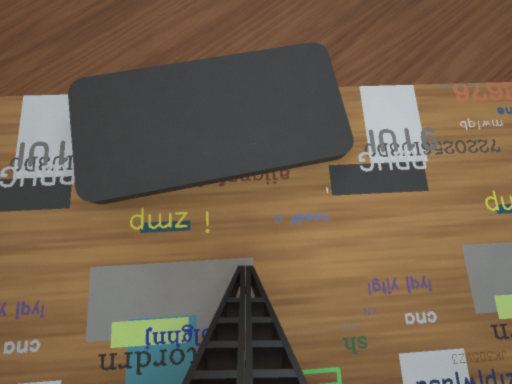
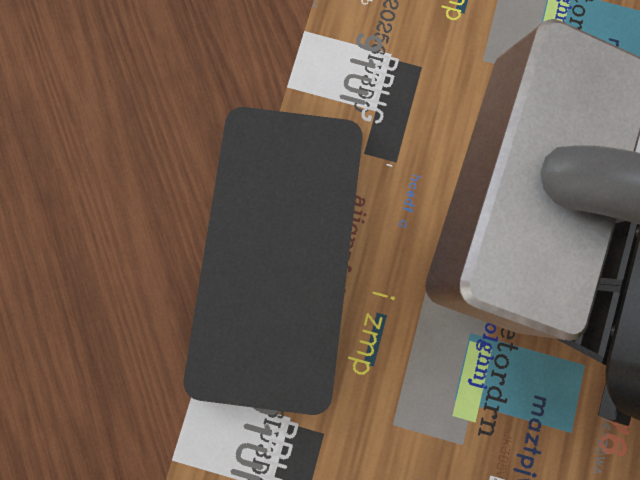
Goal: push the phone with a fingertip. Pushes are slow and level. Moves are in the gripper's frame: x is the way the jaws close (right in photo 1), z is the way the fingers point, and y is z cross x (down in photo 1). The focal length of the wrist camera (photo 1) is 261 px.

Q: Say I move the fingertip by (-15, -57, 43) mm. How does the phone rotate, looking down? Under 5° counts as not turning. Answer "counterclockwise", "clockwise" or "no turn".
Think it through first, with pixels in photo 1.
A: The push goes from (245, 272) to (217, 128).
In photo 1, it goes mostly up.
The center of mass is at (212, 119).
The push's line passes through the center of mass.
Pushing up, through the center of mass, slides it with almost no turn.
Answer: no turn

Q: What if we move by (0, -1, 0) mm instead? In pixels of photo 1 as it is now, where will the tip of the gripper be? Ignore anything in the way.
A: (245, 269)

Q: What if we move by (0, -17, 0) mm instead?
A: (245, 241)

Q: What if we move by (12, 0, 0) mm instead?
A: (272, 272)
